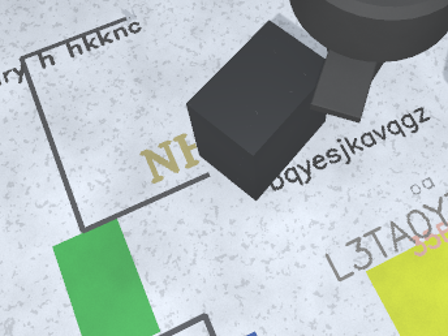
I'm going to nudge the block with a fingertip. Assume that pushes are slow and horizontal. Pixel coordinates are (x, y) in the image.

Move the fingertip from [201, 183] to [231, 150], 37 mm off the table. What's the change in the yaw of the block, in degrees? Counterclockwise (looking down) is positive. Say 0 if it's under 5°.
0
